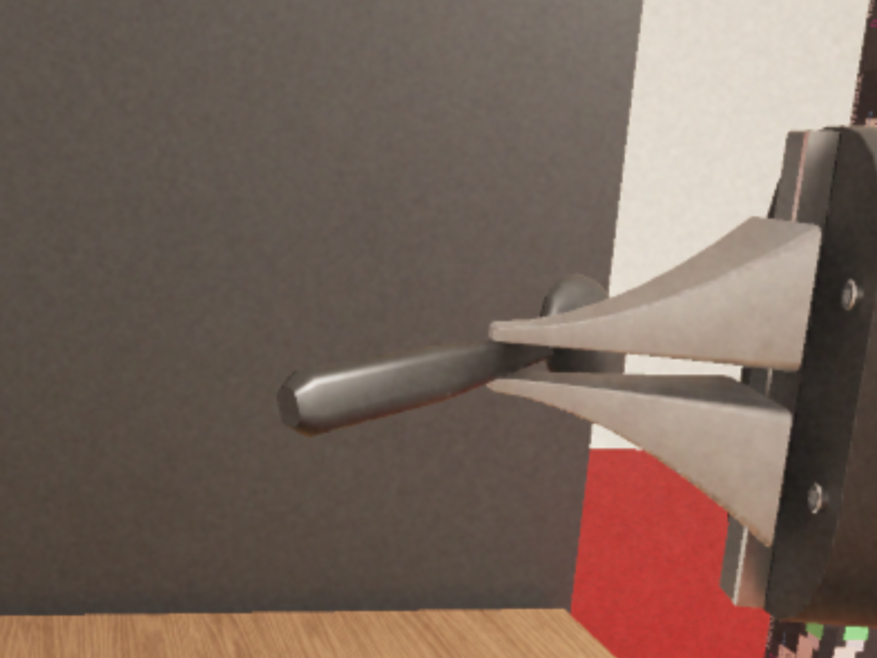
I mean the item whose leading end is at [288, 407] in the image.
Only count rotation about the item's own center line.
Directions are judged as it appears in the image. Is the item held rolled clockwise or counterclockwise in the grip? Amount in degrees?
19 deg counterclockwise
